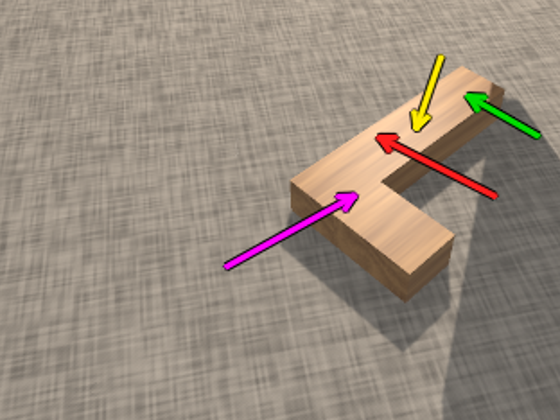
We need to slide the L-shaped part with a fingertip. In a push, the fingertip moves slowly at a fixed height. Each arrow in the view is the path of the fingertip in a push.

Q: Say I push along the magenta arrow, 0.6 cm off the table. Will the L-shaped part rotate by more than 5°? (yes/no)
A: no
